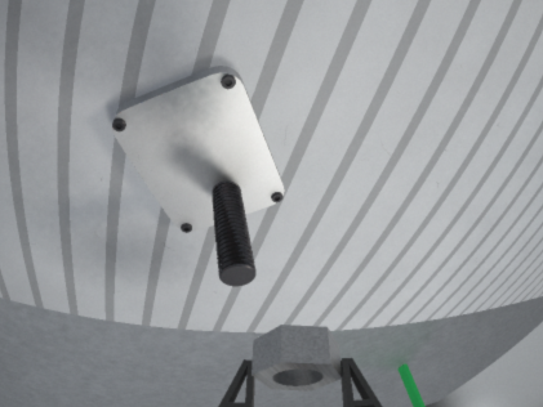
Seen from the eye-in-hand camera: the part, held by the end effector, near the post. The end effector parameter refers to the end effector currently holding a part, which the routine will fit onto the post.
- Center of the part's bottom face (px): (296, 342)
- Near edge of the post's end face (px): (235, 266)
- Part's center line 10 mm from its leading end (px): (297, 368)
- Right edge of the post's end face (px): (255, 273)
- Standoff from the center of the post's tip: 38 mm
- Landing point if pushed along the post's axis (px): (276, 260)
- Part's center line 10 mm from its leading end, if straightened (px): (303, 368)
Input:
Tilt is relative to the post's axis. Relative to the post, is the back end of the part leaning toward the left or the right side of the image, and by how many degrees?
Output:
Toward the left side, 11 degrees
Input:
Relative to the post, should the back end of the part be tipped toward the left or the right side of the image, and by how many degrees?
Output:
Toward the right side, 11 degrees
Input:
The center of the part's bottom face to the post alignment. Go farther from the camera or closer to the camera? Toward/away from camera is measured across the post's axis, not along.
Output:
Farther
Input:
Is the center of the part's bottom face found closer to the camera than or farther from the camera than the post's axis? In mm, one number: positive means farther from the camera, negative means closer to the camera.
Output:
-7
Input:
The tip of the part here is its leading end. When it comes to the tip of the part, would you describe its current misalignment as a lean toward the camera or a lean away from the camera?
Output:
Away
